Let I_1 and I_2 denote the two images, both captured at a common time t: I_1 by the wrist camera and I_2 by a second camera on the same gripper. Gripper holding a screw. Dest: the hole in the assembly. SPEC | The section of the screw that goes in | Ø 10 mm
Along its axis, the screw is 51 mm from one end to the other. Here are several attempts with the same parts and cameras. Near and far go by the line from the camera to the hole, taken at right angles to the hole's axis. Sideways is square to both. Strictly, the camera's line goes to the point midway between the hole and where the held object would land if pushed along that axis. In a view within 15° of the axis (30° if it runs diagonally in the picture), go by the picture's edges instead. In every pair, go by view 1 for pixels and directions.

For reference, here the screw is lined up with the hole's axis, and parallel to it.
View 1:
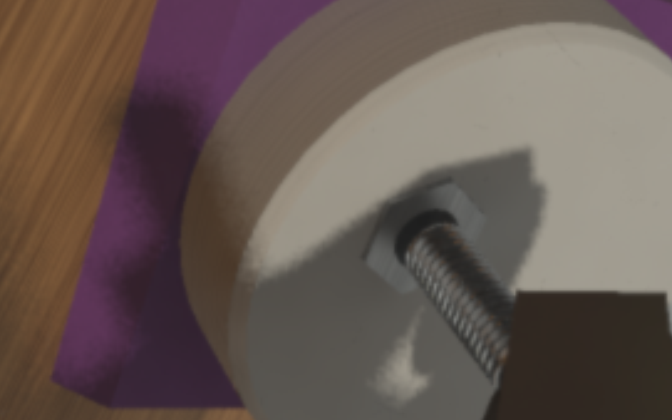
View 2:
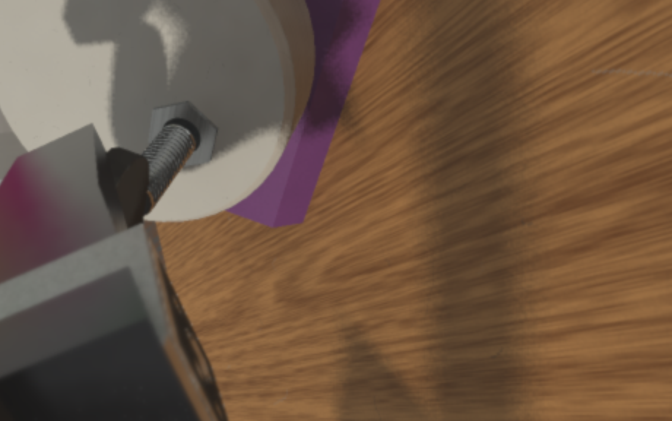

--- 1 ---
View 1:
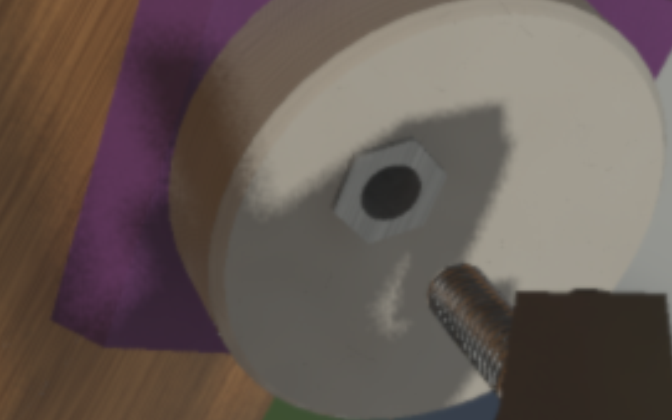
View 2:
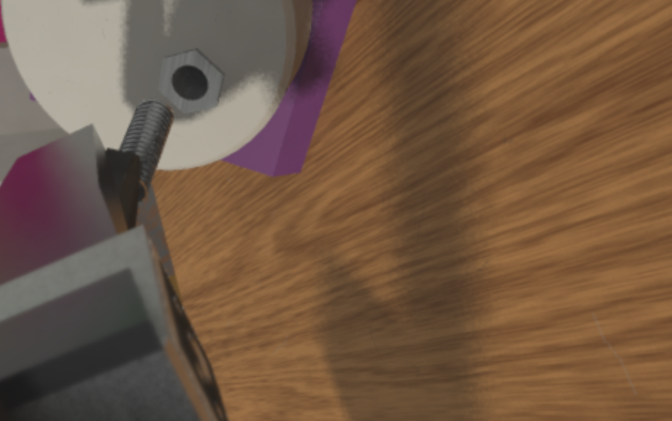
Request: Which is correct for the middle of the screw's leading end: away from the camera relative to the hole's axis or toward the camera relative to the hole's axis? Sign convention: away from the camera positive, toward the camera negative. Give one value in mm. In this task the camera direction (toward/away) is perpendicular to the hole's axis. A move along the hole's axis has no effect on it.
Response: 2.1
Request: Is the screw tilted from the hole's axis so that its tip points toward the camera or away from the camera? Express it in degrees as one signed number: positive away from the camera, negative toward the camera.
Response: 13
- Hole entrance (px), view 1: (391, 193)
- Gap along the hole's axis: 22.6 mm

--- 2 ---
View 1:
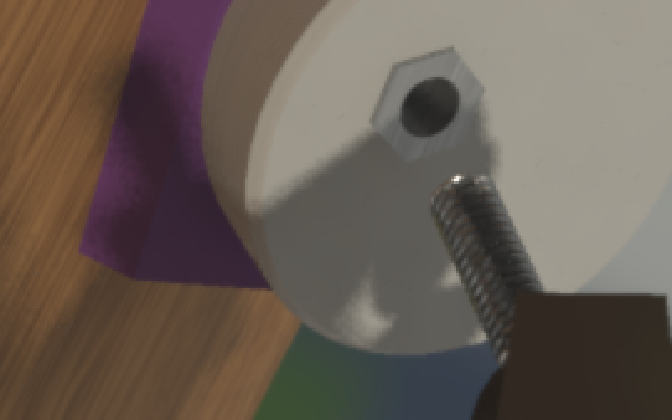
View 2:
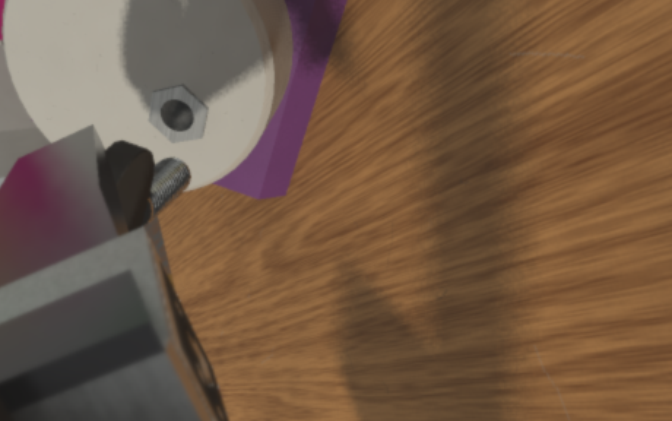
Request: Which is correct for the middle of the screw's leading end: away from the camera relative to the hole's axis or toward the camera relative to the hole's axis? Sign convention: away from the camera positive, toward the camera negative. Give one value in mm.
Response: -8.4
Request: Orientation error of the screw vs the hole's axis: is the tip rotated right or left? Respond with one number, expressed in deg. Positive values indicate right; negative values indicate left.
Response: 13
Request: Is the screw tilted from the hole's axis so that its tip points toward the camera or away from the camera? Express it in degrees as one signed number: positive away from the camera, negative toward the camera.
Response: -9
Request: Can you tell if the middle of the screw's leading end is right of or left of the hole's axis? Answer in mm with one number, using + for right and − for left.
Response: -4.8
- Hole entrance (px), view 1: (430, 107)
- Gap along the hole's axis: 26.5 mm

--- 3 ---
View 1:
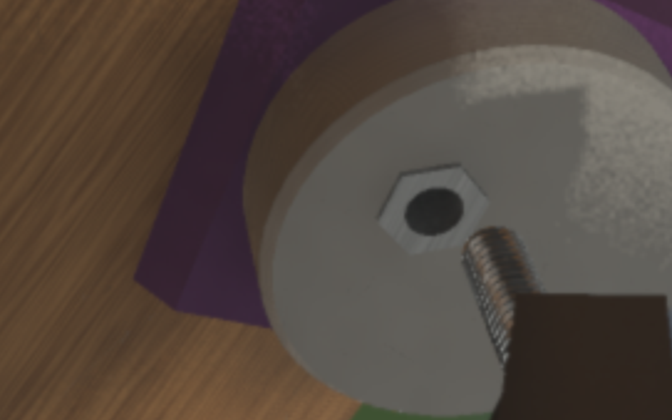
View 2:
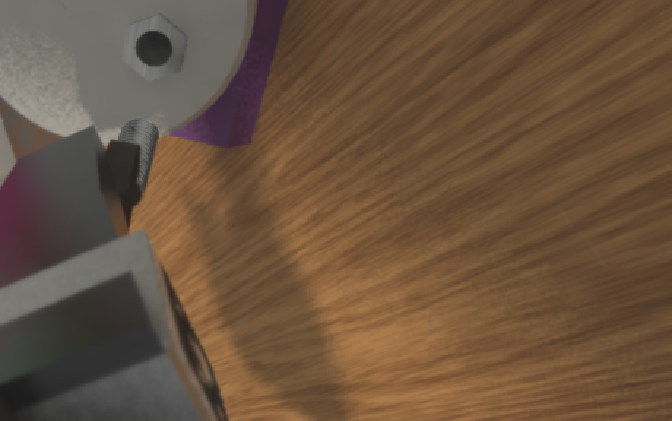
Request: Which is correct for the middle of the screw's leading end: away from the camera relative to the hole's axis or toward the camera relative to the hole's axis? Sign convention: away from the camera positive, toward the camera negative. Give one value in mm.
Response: -12.1
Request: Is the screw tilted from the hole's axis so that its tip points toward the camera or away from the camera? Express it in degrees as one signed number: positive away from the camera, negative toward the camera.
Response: 5
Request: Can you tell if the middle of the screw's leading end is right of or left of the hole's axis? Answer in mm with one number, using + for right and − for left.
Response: 6.4
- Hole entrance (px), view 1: (434, 212)
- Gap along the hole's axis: 26.2 mm
